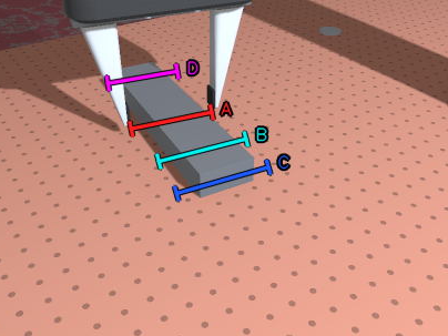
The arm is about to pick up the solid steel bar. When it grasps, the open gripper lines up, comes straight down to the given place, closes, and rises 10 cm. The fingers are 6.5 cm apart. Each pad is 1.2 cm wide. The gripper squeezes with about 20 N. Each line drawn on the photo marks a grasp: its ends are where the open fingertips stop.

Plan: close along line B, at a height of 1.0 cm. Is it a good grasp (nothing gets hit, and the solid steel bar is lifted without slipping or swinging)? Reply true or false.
false
